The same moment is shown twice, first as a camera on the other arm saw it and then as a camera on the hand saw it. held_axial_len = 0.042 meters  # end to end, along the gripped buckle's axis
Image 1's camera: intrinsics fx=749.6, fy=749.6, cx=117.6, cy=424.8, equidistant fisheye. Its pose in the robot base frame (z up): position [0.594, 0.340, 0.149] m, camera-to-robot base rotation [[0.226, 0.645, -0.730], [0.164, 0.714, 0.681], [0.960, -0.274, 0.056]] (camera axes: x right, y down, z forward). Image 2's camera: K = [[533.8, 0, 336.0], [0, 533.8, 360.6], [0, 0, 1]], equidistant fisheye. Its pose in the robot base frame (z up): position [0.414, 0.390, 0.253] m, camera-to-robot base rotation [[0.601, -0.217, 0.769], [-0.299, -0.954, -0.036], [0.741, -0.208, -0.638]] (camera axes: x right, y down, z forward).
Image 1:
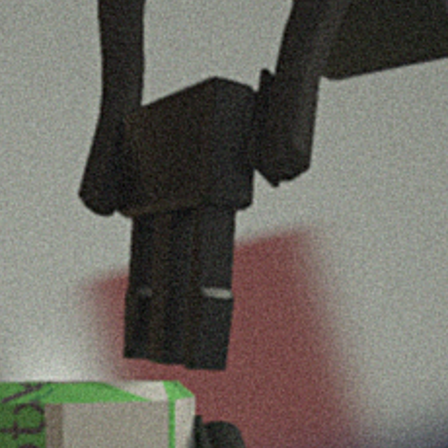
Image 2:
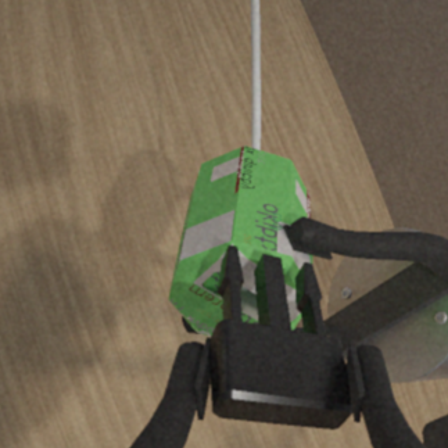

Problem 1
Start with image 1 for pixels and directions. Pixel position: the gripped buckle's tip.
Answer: (171, 364)
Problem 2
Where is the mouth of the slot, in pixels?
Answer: (71, 381)
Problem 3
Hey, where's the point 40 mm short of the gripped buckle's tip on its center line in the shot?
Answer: (186, 111)
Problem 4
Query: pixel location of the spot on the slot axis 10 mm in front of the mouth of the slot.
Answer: (71, 312)
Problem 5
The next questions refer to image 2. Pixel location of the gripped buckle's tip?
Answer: (267, 263)
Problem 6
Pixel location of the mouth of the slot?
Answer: (245, 300)
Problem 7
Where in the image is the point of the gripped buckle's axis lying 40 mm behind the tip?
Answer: (284, 406)
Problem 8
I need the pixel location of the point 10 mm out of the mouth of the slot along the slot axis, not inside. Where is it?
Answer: (243, 329)
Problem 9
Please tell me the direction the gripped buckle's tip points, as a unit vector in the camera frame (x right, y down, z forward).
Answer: [-0.16, -0.80, 0.58]
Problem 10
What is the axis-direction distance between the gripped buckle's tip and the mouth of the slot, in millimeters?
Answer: 2.5 mm
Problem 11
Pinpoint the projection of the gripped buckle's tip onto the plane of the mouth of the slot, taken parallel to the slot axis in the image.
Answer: (267, 256)
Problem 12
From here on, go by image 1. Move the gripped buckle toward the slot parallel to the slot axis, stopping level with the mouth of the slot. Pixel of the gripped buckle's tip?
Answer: (171, 380)
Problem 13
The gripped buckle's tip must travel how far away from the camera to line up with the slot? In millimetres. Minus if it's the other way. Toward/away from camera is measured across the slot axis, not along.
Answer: -7.8
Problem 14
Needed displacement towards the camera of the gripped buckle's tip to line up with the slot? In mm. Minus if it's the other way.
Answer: 7.8
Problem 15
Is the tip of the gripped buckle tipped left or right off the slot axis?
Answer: Left
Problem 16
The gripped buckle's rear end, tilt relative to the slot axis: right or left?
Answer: Right
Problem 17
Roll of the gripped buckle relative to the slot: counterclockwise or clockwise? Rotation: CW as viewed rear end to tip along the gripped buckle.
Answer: Counterclockwise
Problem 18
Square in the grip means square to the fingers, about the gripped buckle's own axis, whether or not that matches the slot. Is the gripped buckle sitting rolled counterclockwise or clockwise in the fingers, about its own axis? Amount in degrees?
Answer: Clockwise, 20.8°
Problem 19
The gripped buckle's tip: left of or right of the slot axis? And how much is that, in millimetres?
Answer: Right, 14.9 mm
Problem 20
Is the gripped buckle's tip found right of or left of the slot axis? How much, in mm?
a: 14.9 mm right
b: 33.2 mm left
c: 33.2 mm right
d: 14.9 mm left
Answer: a
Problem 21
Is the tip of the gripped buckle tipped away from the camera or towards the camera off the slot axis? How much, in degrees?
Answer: Away, 4.2°
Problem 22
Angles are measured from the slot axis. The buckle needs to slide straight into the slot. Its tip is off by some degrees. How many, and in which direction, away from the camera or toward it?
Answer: 4.2 degrees, away from the camera.
